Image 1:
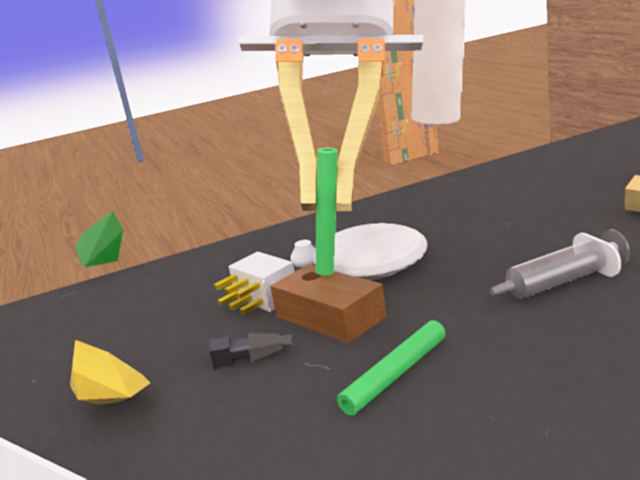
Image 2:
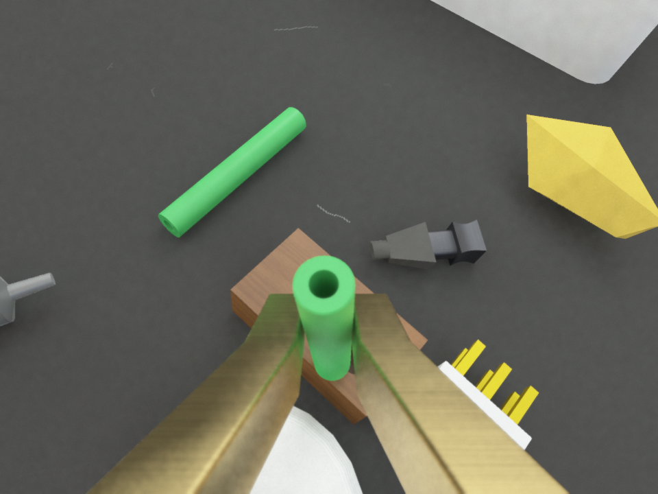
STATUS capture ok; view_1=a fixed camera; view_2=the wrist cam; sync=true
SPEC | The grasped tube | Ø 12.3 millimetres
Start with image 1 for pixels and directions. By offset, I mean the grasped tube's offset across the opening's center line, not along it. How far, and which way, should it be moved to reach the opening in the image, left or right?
9.0 mm left

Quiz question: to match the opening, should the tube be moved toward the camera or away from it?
Toward it

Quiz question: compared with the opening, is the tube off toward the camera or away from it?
Away from it

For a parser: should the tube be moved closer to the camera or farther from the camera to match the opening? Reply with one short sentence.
It should be moved closer to the camera.

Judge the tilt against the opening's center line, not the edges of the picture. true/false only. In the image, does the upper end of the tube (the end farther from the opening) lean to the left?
false

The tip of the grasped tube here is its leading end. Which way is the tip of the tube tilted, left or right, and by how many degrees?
Left, 10 degrees

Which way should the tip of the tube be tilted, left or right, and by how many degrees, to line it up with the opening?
Right, 10 degrees
